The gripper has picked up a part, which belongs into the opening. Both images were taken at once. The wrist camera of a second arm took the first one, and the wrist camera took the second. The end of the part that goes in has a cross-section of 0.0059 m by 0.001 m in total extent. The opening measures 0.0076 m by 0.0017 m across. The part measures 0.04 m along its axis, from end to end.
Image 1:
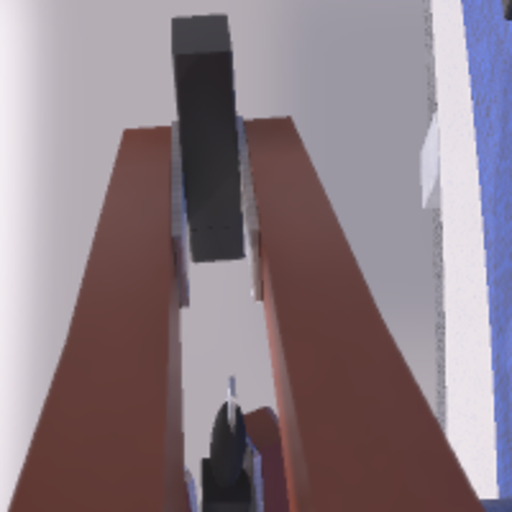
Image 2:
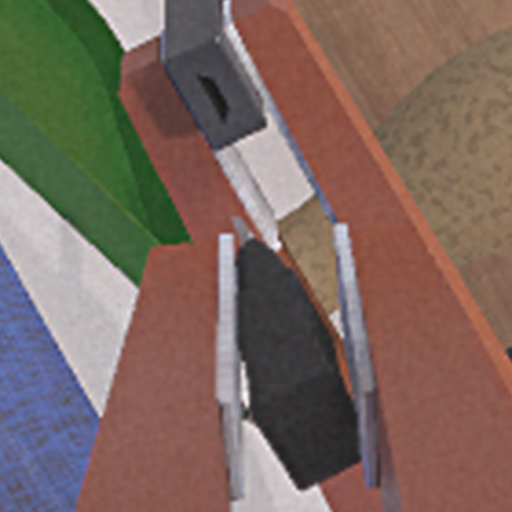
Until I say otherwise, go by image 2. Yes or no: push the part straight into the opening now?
No. Tilt the part's tail end 6 degrees to the left and 3 degrees away from the viewer, pivoting on its tip. Shift the part 2.3 mm to the left and 7.2 mm toward the viewer. Then push it straight in.
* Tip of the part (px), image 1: (232, 386)
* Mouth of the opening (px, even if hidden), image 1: (216, 236)
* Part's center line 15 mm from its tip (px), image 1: (227, 456)
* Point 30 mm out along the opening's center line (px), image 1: (228, 392)
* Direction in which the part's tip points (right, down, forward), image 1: [0.05, -0.89, -0.46]
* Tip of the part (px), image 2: (247, 234)
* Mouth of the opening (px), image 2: (215, 96)
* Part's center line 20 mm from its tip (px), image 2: (277, 321)
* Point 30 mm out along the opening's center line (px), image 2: (223, 211)
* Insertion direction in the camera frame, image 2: [-0.08, -0.49, 0.87]
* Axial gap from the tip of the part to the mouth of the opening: 22.1 mm
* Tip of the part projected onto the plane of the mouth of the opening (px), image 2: (239, 148)
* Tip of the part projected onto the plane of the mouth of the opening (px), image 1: (223, 265)
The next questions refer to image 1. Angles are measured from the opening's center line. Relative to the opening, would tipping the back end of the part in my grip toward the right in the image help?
Yes
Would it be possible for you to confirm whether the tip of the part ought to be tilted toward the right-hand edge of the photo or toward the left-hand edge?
It ought to be tilted toward the left-hand edge.
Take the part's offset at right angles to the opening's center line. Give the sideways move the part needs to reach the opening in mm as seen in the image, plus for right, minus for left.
-0.7 mm
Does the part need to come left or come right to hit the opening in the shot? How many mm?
Left, 0.7 mm
